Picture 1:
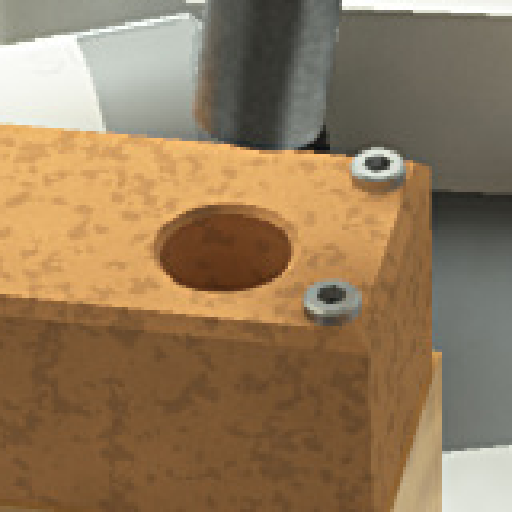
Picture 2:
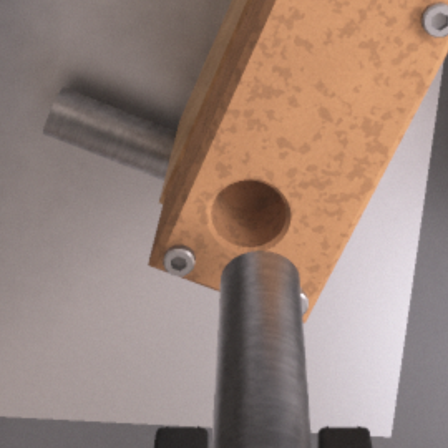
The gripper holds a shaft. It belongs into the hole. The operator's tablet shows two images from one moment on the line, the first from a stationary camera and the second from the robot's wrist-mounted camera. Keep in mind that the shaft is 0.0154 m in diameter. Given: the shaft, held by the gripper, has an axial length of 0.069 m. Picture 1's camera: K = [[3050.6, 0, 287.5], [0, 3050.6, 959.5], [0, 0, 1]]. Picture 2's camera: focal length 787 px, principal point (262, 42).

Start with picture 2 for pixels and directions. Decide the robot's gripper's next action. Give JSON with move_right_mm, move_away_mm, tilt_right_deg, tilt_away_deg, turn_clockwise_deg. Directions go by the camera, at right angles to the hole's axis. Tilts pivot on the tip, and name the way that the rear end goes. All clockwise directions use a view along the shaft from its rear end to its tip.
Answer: {"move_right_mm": -2.6, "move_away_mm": -5.0, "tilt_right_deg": -1, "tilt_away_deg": -11, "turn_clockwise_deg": 0}
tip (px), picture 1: (256, 115)
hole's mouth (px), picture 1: (225, 247)
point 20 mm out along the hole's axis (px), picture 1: (216, 102)
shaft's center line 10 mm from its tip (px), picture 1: (268, 37)
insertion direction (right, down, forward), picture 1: [0.04, 0.66, 0.75]
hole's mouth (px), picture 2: (248, 216)
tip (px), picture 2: (260, 281)
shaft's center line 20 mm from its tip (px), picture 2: (261, 367)
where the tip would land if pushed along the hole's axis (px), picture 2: (260, 237)
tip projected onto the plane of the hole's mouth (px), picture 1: (263, 229)
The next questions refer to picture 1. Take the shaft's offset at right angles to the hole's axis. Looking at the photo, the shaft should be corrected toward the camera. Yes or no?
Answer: Yes
